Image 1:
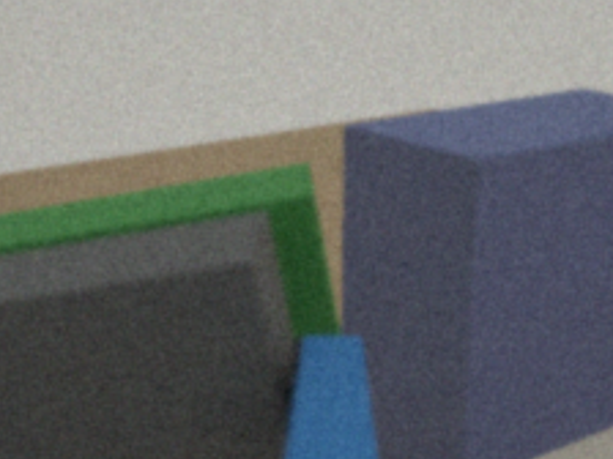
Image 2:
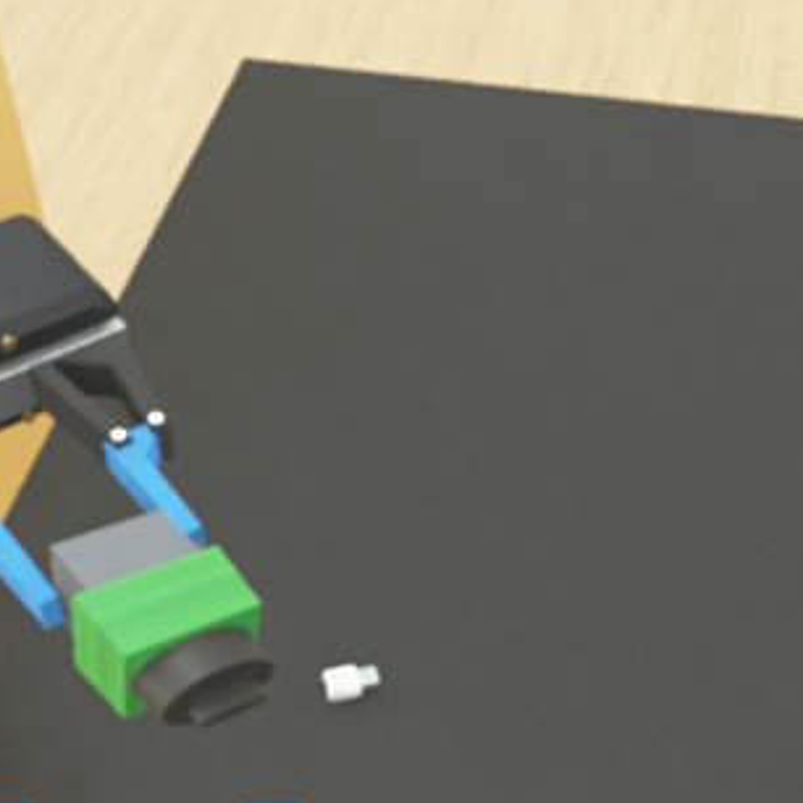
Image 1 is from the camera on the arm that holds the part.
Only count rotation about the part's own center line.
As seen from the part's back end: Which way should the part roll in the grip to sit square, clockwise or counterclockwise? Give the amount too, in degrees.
10° clockwise
